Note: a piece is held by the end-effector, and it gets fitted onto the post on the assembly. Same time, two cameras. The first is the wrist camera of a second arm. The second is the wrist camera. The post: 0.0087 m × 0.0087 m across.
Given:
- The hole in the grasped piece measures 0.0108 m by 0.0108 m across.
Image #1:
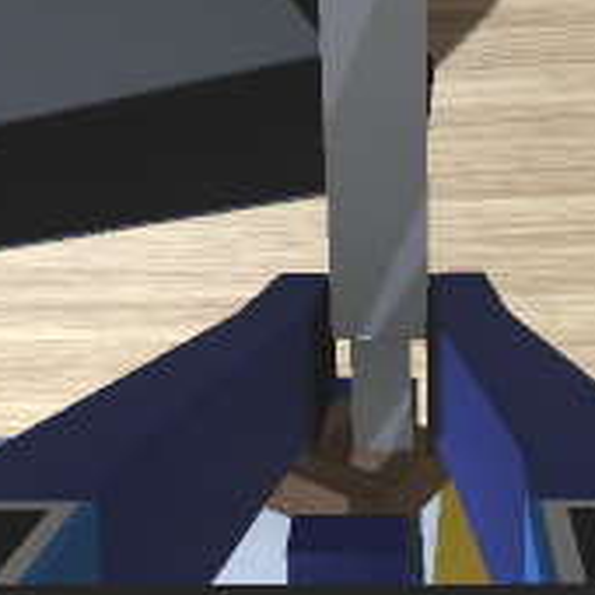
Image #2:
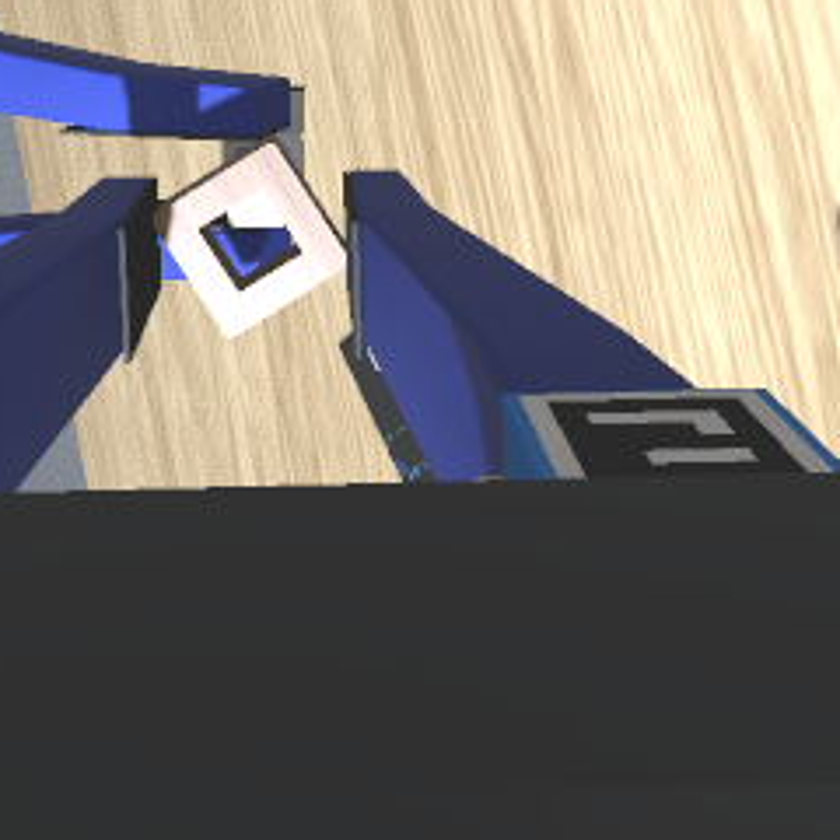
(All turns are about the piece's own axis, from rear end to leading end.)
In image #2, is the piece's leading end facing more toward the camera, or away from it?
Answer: Away
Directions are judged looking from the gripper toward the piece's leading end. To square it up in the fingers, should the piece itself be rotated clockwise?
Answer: Yes
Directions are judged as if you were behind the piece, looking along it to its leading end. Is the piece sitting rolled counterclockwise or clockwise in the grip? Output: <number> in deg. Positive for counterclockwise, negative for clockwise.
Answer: 31
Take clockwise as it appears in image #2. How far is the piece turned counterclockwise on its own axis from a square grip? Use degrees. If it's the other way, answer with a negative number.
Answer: 31
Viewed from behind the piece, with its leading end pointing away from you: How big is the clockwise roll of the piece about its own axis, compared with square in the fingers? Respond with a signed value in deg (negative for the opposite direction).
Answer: -31
